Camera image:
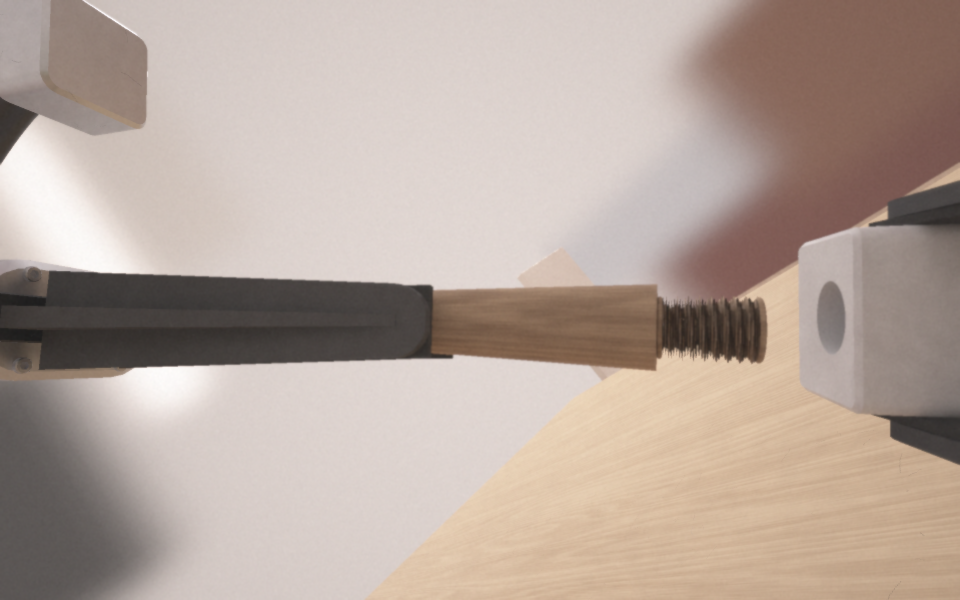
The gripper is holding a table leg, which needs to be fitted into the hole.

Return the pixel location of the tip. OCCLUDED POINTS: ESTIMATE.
(761, 330)
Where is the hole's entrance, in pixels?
(830, 317)
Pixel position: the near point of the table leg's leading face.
(767, 330)
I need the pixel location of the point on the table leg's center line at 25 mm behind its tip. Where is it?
(648, 327)
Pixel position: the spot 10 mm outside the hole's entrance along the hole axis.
(780, 317)
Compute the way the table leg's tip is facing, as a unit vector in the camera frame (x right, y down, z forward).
[0.94, 0.01, -0.33]
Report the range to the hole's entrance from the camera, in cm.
14.2 cm
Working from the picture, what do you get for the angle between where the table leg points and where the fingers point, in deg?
6
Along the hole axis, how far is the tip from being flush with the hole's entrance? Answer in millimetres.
13.6 mm
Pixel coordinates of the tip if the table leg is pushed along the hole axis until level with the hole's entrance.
(828, 330)
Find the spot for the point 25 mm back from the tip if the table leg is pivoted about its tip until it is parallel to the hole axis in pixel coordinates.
(648, 329)
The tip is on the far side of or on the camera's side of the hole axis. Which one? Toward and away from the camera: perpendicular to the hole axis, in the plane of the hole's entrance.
Far side
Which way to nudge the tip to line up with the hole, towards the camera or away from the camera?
Towards
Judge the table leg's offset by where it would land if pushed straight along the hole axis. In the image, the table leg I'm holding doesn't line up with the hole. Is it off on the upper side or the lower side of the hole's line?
lower
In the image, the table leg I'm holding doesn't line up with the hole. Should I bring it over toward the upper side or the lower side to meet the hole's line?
upper
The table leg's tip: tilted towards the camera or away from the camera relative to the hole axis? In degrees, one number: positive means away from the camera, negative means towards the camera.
-5
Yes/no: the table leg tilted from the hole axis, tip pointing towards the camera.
Yes
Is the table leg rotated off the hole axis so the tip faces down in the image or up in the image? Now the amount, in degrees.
1° down
